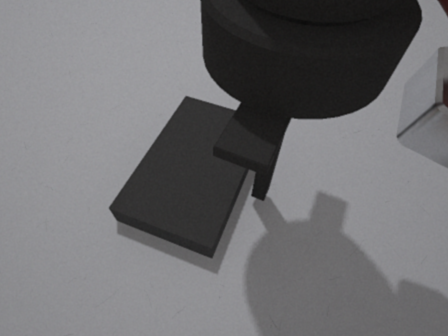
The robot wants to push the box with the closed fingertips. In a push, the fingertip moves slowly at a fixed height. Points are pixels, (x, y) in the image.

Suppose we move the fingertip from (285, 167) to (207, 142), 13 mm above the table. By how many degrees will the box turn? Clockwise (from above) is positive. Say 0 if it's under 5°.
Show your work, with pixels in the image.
In the image, it goes mostly left.
The center of mass is at (197, 166).
The push's line passes above the center of mass.
Pushing left, above the center of mass, turns it counterclockwise.
Answer: -25
